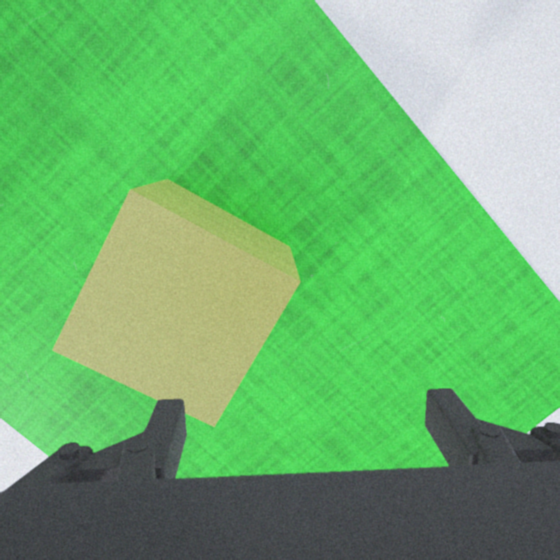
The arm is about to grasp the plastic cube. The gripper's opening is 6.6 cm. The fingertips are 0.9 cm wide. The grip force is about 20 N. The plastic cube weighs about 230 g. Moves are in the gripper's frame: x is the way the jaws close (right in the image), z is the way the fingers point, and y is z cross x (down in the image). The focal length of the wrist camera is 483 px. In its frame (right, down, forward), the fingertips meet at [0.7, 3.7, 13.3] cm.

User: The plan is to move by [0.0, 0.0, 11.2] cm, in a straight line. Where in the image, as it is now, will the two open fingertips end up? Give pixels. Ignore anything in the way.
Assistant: [219, 298] and [352, 294]

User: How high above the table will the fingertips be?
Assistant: -0.8 cm

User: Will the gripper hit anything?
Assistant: Yes
